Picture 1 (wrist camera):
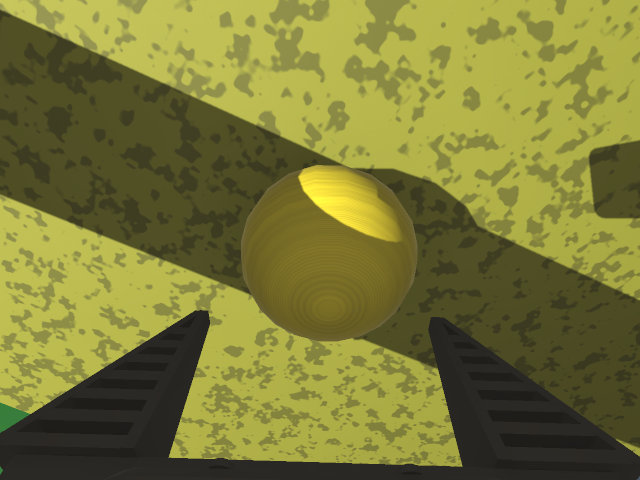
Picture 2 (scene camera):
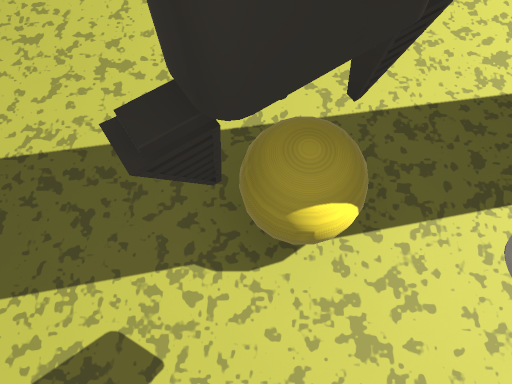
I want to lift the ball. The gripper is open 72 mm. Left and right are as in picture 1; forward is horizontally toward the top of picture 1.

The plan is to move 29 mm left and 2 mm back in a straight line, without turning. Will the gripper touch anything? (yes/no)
yes
